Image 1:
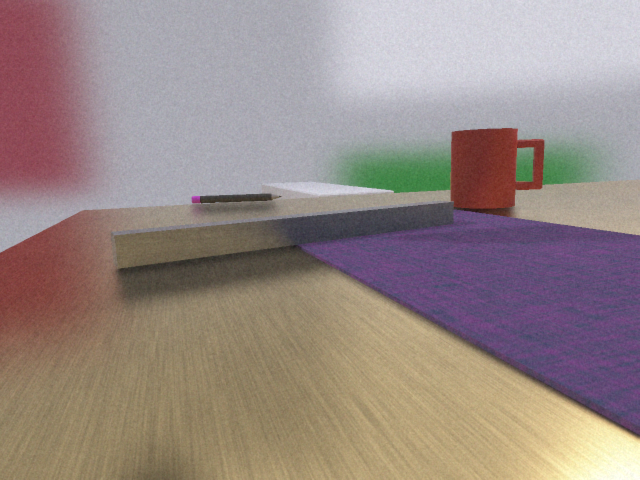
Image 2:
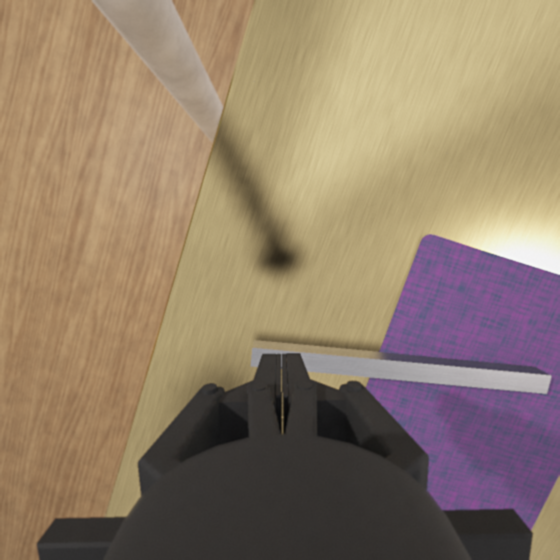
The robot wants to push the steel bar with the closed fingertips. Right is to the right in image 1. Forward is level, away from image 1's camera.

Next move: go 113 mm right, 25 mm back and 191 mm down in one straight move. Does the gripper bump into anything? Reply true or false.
true
